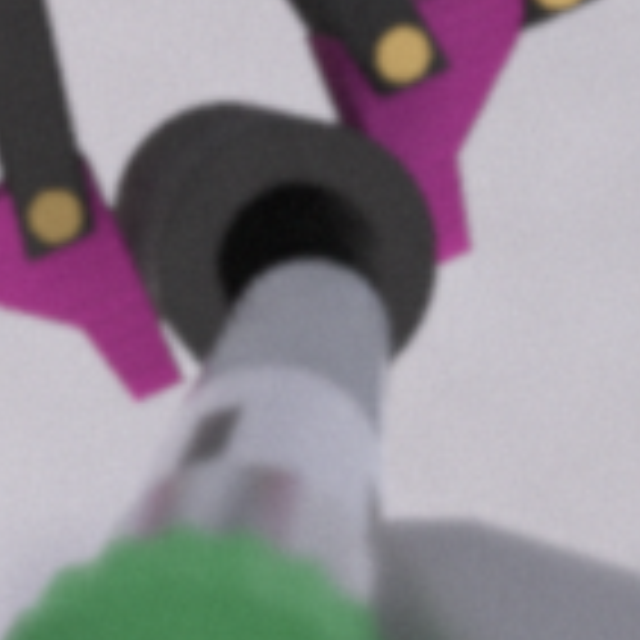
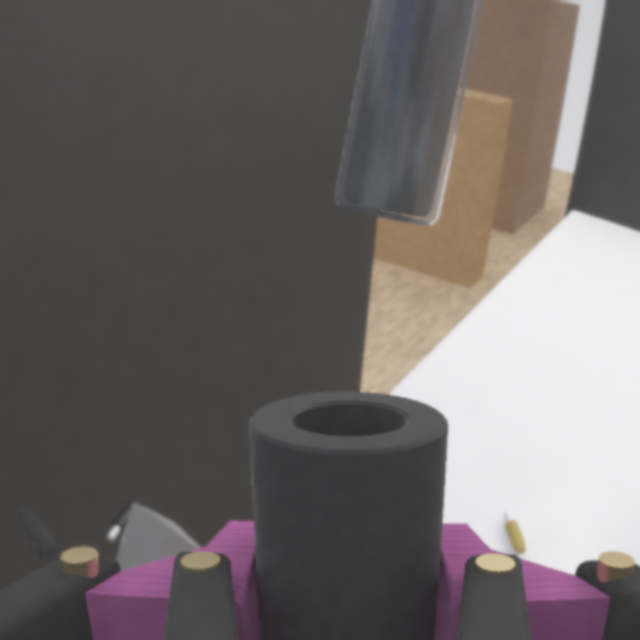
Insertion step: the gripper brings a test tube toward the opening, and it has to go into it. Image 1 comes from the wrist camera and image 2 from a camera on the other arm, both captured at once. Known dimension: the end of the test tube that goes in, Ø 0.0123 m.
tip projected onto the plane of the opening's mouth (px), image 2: (382, 411)
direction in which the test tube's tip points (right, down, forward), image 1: [0.19, -0.24, 0.95]

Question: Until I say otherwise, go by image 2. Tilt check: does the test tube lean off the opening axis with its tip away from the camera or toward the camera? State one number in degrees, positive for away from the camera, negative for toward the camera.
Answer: 4
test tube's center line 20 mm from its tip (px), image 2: (417, 48)
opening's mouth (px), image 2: (349, 416)

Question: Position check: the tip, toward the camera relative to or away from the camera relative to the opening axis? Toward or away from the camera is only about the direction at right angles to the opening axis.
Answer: away

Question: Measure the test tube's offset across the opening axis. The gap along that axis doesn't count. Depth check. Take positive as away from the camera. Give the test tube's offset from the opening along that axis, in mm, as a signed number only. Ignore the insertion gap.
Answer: +2
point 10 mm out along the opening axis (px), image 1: (318, 275)
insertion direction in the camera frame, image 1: [-0.01, -0.23, 0.97]
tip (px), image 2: (384, 214)
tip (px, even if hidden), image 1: (308, 342)
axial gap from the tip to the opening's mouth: 24 mm
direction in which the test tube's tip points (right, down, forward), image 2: [-0.18, 0.90, 0.40]

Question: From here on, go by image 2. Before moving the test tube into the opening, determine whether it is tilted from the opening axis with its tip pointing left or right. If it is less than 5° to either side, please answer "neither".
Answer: left

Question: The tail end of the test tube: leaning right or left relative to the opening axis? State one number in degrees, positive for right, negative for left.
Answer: 11
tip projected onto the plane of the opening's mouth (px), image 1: (264, 306)
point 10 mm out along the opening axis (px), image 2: (349, 334)
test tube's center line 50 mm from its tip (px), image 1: (272, 469)
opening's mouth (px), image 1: (298, 263)
